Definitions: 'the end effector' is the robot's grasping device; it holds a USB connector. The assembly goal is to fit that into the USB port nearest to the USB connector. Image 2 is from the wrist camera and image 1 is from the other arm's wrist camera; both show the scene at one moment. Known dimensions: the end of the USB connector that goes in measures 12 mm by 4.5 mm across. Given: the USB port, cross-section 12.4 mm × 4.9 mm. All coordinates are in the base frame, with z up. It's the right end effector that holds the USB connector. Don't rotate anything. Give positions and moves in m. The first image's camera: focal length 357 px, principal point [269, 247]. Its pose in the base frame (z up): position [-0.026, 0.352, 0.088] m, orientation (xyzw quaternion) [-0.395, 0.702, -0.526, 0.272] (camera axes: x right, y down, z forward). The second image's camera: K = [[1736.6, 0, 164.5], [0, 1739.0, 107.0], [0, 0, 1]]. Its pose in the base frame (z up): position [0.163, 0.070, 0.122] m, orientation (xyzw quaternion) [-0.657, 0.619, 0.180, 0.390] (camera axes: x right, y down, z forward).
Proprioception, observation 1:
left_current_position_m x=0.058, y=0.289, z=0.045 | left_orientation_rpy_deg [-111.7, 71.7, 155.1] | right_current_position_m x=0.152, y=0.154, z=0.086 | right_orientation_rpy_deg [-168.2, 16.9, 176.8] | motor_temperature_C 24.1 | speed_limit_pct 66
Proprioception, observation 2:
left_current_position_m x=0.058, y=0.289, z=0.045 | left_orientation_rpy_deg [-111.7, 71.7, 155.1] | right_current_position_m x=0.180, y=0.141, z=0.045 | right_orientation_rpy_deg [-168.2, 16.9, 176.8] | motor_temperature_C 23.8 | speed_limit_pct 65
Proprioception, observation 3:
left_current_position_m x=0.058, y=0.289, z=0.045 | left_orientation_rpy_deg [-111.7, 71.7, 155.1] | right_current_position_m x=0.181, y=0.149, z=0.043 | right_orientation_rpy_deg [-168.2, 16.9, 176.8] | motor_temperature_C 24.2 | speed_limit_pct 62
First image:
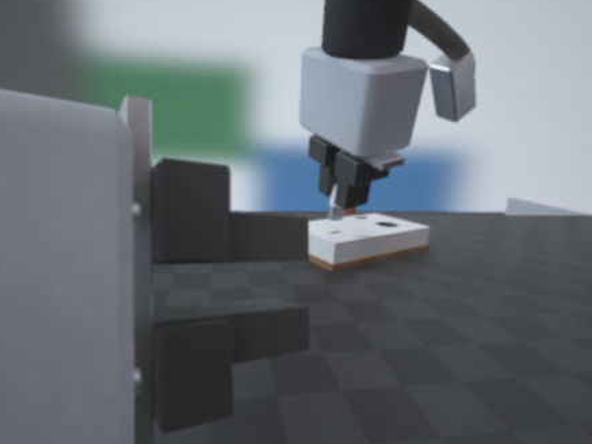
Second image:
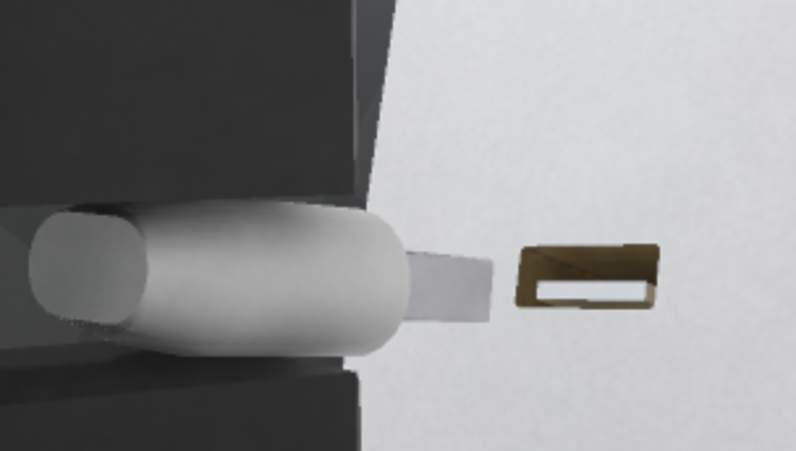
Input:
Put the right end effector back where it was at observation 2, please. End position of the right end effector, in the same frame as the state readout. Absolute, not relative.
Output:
x=0.180, y=0.141, z=0.045
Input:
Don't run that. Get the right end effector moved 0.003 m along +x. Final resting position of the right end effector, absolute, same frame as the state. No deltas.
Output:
x=0.184, y=0.149, z=0.043
